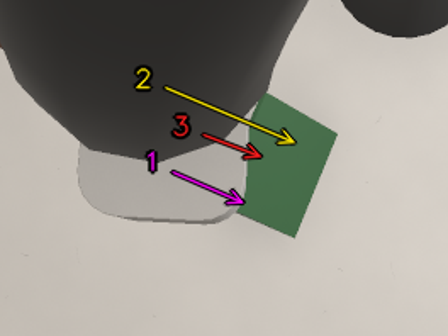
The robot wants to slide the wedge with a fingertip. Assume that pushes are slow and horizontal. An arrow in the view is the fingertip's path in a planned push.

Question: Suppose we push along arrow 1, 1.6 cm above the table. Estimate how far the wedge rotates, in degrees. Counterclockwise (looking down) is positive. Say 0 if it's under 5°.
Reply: 27
